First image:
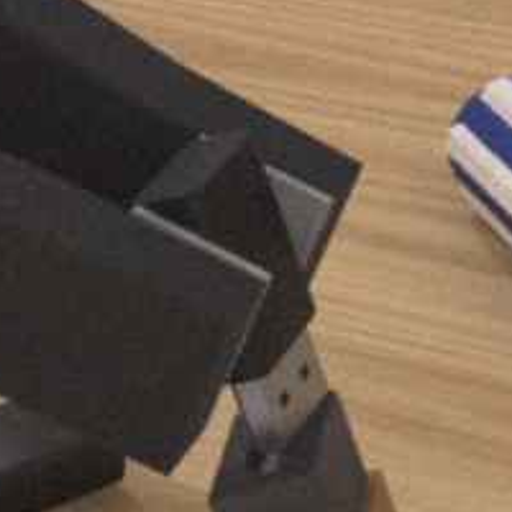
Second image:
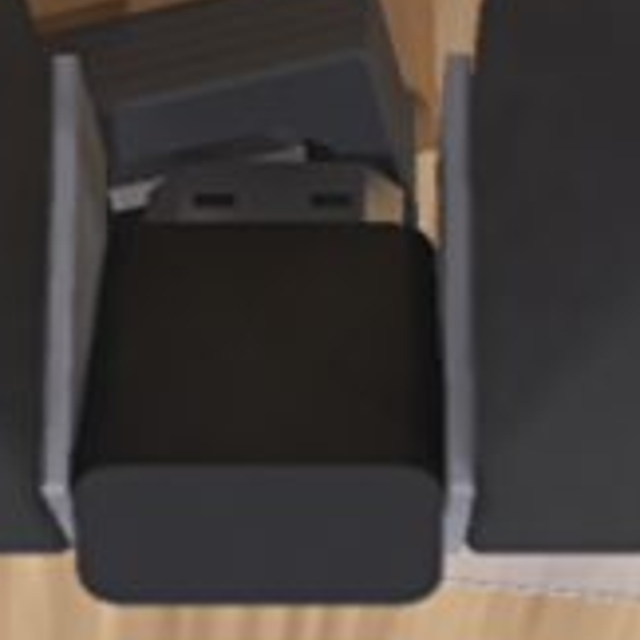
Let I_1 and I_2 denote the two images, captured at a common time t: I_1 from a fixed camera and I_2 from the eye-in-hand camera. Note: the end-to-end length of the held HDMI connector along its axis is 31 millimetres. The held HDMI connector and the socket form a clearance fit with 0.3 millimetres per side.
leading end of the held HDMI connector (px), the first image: [288, 423]
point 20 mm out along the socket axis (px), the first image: [209, 275]
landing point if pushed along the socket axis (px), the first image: [289, 424]
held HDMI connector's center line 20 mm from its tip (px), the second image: [265, 404]
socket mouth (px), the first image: [272, 442]
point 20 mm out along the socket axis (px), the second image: [188, 393]
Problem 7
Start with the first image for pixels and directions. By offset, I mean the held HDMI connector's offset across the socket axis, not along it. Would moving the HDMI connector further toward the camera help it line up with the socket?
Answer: Yes
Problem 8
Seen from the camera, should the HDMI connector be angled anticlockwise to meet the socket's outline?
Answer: Yes
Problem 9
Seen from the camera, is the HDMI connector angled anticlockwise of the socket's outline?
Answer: No
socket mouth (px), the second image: [206, 186]
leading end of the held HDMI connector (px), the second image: [275, 196]
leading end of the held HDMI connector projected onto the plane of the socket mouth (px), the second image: [275, 194]
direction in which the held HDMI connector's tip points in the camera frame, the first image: [0.38, 0.87, 0.32]
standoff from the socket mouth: 0.1 mm
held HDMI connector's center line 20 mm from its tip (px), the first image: [226, 257]
